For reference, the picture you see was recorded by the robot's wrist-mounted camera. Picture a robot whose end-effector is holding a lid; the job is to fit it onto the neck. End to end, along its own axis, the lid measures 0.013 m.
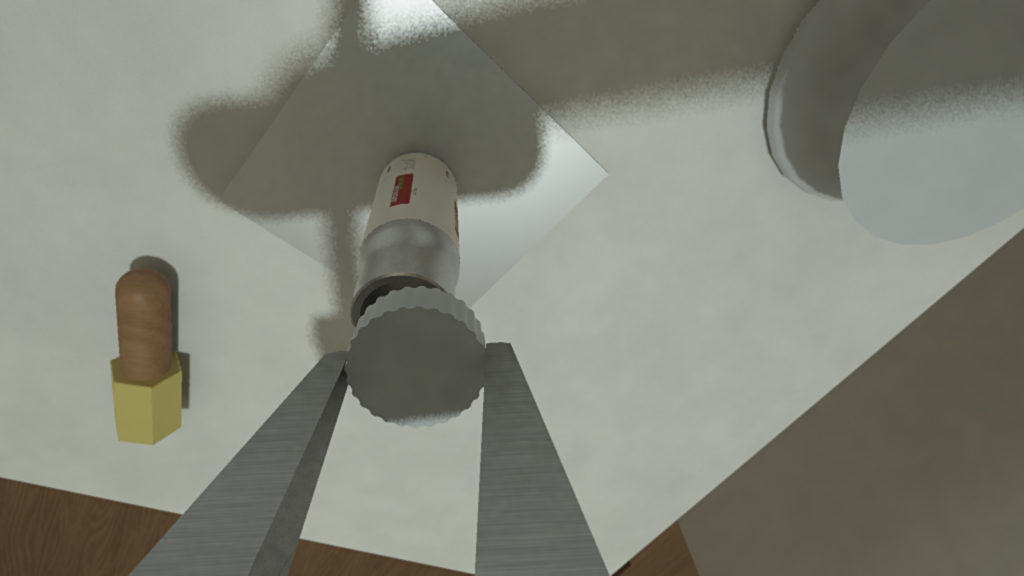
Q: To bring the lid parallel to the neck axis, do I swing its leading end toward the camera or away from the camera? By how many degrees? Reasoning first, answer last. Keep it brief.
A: Leading end at [420, 345]
10 mm back along its center line: [417, 363]
If it were straight, that would be at [418, 369]
The difference has a component of 5.2 px toward the camera
At about 2.79 px/mm, that's 5.2 / 2.79 = 1.9 mm
Its tail end leans asin(1.9 / 10) = 11° that way, so its leading end points away from the camera
=> toward, 11 deg
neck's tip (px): [403, 317]
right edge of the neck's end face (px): [453, 321]
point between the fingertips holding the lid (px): [420, 352]
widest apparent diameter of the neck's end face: 101 px
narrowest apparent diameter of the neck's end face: 79 px
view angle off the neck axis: 37 deg
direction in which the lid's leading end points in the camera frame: [-0.10, -0.39, 0.92]
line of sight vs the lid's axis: 29 deg
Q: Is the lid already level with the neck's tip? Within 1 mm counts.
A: no
